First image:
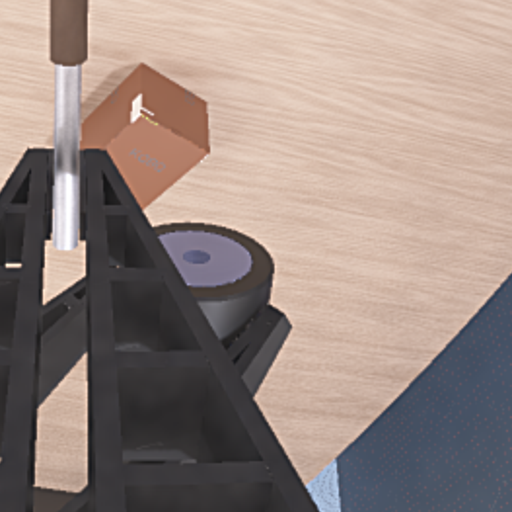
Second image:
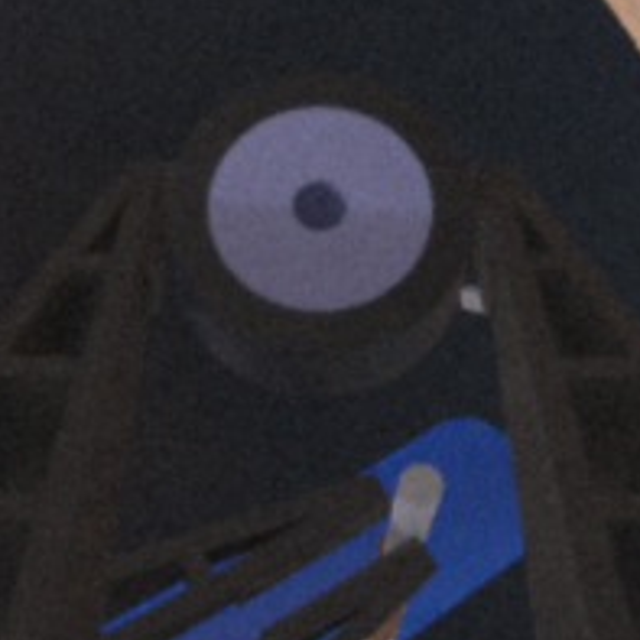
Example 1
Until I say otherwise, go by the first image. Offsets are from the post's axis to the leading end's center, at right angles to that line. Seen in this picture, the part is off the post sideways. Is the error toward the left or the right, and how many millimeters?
Toward the right, 31.4 mm

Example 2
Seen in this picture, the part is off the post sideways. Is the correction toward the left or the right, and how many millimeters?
Toward the left, 31.4 mm

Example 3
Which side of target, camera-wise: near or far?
Far.

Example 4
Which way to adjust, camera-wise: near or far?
Near.

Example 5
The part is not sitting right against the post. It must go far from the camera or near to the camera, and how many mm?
Near to the camera, by 7.8 mm.
